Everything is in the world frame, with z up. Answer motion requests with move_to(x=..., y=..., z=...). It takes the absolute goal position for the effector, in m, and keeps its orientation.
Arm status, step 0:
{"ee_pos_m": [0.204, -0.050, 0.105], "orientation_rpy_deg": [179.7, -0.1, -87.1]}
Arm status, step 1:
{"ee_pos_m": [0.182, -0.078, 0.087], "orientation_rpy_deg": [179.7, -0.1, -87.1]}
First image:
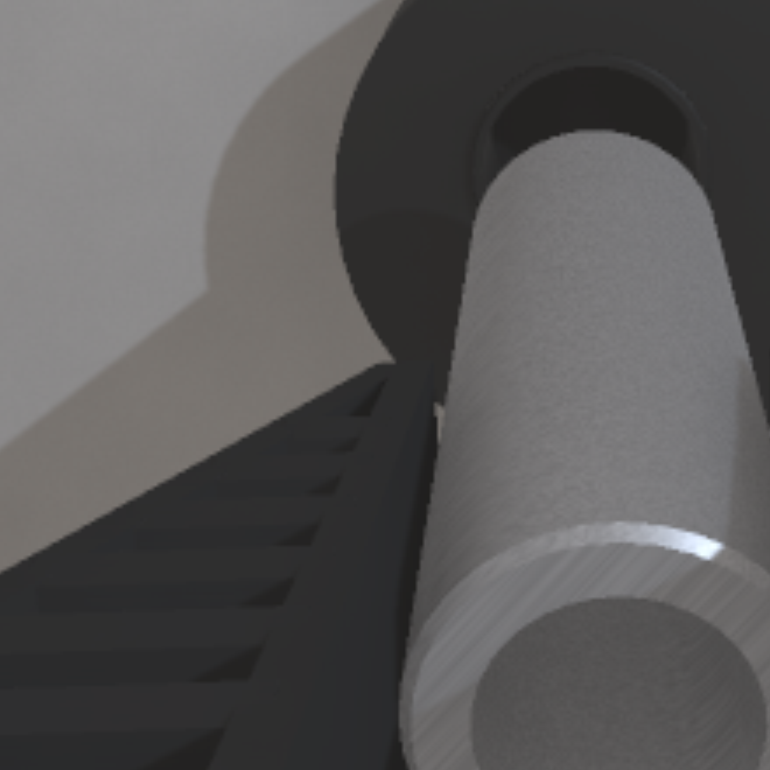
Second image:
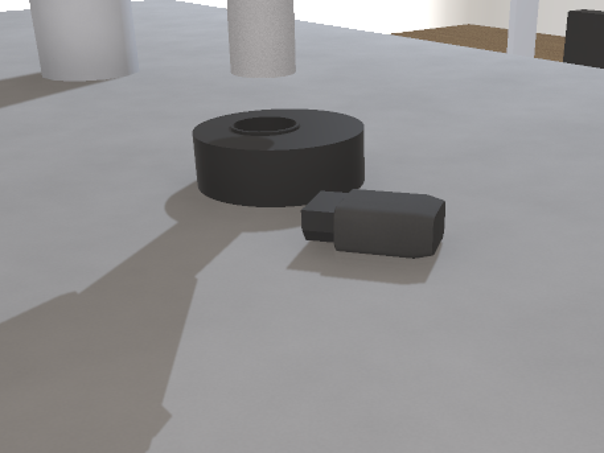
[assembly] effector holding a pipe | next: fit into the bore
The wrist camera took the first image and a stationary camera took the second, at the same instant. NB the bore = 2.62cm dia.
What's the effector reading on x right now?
0.182 m
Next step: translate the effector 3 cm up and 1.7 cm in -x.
move_to(x=0.165, y=-0.078, z=0.117)
